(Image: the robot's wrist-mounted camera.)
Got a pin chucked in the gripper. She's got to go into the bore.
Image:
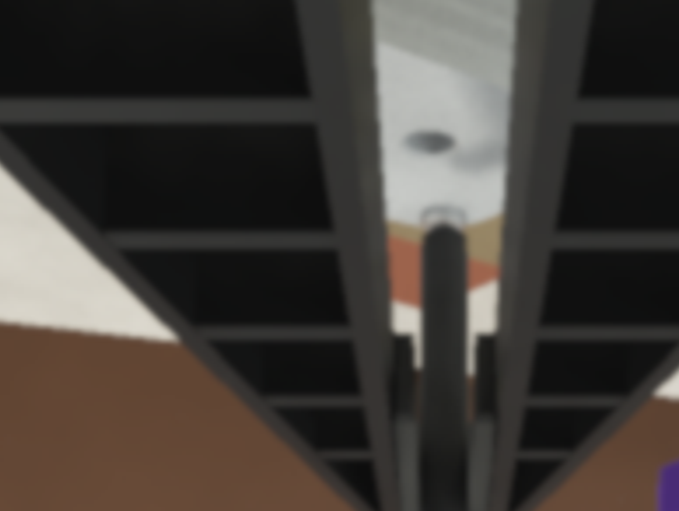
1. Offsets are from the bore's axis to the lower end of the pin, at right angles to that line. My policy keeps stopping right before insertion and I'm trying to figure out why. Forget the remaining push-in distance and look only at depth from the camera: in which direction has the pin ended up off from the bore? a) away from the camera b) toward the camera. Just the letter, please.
a

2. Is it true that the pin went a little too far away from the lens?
Yes

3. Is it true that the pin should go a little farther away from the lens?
No

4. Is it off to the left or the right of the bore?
right

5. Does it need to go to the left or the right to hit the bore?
left

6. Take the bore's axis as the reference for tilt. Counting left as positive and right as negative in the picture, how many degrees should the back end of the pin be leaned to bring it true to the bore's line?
2°

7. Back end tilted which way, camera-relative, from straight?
Toward the camera.

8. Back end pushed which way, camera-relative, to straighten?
Away from the camera.

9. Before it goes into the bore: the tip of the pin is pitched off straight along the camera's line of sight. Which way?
Away from the lens
